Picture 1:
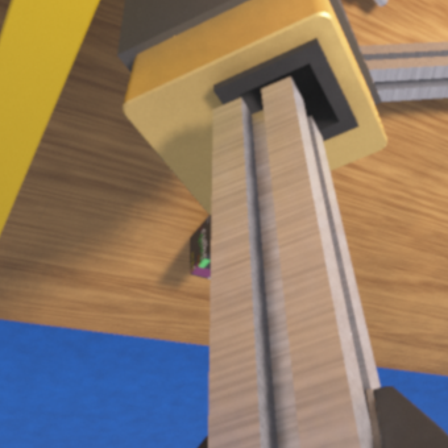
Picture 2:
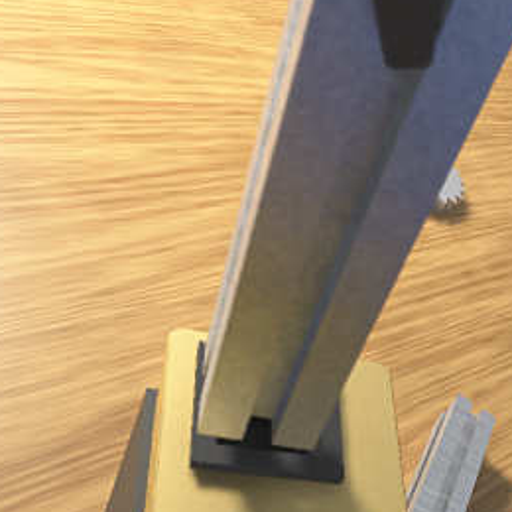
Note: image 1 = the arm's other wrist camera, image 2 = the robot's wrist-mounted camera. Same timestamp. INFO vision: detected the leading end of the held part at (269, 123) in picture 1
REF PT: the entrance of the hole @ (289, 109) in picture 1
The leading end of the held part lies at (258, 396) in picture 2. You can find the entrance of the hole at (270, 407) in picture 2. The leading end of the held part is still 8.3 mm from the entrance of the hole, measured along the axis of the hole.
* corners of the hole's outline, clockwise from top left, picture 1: (235, 96), (309, 63), (339, 121), (271, 150)
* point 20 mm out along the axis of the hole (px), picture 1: (297, 159)
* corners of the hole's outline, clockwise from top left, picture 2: (219, 359), (319, 376), (323, 457), (215, 444)
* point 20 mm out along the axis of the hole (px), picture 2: (296, 340)
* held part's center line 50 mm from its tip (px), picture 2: (341, 163)
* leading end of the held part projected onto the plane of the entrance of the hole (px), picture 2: (249, 423)
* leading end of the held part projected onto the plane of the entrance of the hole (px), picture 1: (267, 104)
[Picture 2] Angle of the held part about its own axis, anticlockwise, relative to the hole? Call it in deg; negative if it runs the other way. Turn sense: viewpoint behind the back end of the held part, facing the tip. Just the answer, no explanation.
-1
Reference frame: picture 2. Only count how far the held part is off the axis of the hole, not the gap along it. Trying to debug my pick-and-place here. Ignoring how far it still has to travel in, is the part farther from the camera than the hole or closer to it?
Closer
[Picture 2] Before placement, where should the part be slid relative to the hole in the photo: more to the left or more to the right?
It should be slid more to the right.
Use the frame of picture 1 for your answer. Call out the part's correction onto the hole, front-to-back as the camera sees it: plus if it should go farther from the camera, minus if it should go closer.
+2 mm
